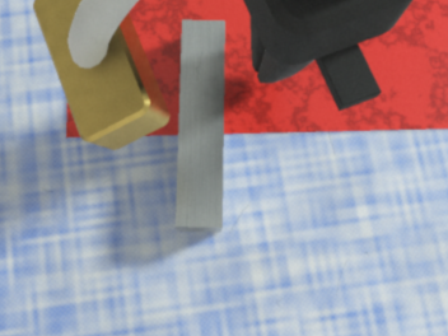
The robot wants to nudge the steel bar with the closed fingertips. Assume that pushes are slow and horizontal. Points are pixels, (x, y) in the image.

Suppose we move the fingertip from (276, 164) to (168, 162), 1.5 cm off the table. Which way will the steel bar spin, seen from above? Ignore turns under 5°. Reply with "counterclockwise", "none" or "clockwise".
clockwise
